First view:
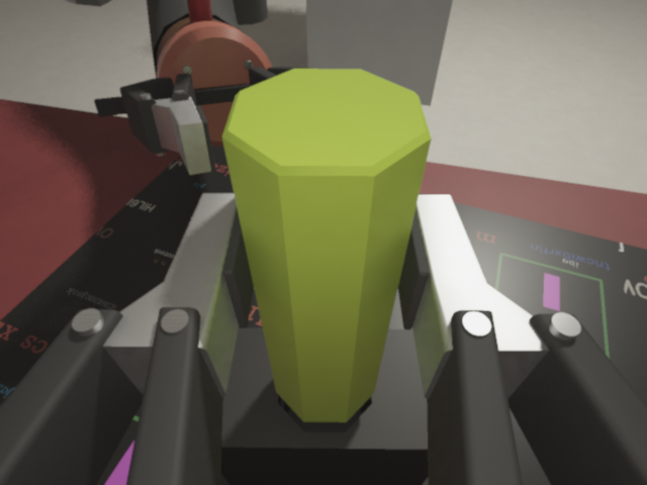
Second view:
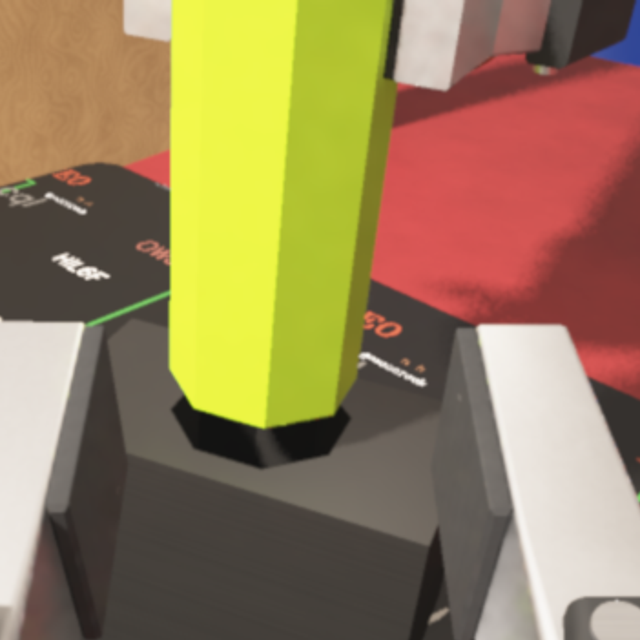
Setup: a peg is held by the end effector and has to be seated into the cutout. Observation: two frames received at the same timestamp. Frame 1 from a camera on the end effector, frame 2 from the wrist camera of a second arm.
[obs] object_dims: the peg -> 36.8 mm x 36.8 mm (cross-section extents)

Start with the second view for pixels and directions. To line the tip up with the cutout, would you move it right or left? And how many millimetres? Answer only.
Right, 0.1 mm
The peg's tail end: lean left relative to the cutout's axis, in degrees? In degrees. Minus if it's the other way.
0.0
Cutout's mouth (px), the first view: (325, 384)
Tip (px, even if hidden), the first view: (325, 374)
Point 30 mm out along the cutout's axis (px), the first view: (325, 348)
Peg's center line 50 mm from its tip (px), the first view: (325, 300)
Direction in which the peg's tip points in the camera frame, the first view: [0.00, 0.68, 0.73]
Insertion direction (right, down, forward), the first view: [0.00, 0.68, 0.73]
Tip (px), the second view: (263, 377)
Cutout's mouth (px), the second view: (261, 413)
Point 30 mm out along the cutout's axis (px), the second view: (270, 291)
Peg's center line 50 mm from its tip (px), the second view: (280, 148)
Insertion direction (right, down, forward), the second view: [-0.07, 0.81, 0.59]
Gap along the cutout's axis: 9.4 mm
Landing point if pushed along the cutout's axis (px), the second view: (261, 413)
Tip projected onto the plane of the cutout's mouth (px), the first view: (325, 384)
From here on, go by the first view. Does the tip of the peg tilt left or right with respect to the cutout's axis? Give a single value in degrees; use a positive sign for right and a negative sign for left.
0.1
